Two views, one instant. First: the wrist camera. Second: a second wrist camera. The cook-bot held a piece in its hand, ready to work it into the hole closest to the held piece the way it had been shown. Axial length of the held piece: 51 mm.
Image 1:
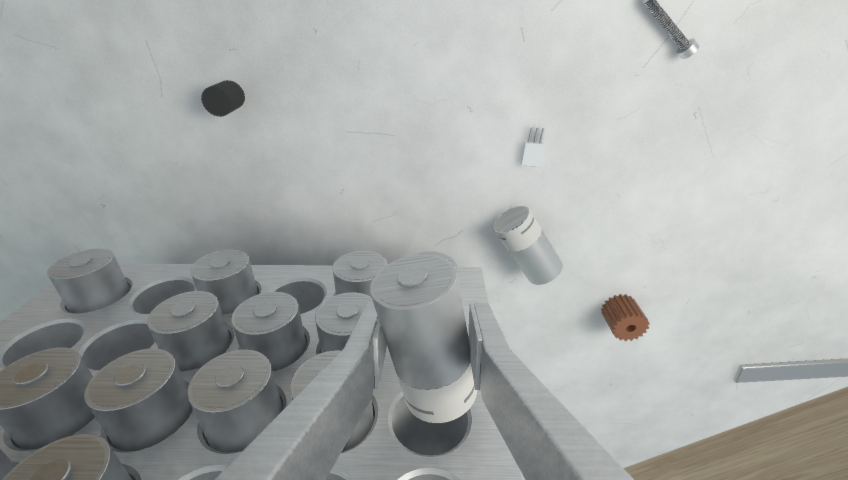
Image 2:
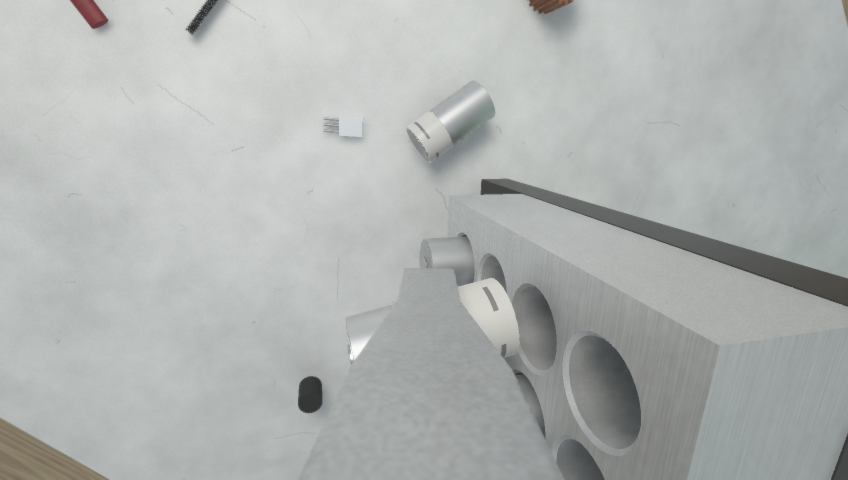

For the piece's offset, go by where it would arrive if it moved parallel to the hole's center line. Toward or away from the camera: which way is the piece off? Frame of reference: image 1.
Away from the camera

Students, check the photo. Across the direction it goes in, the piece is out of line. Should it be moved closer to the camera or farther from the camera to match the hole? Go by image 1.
Closer

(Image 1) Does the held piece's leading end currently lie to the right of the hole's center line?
yes

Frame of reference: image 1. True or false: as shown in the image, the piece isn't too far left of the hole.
True

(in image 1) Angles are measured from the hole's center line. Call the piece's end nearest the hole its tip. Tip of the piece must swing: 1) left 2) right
1

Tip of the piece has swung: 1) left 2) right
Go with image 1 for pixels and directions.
2

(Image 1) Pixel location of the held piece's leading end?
(440, 390)

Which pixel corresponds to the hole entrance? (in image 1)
(429, 416)

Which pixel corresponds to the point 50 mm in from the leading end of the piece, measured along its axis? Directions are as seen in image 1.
(412, 278)

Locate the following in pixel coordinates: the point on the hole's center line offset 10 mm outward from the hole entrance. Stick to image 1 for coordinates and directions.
(430, 397)

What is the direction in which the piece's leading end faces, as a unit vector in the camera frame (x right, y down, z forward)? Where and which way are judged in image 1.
[0.19, 0.84, 0.51]

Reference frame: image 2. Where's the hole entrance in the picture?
(531, 328)

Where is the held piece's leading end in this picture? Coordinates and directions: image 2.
(502, 315)

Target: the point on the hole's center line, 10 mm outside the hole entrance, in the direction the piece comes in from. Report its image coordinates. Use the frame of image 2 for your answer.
(503, 331)

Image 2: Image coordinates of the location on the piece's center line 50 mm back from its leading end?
(354, 358)

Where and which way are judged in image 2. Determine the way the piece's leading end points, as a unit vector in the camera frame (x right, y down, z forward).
[0.95, -0.23, 0.19]

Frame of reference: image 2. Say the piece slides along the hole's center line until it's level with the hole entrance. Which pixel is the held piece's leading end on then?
(526, 312)

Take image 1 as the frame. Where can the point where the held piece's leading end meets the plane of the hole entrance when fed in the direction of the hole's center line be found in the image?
(440, 407)

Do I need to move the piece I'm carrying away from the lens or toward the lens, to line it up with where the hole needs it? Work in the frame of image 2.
I need to move it toward the lens.

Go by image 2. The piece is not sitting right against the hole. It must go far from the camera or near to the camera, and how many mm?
Near to the camera, by 1 mm.
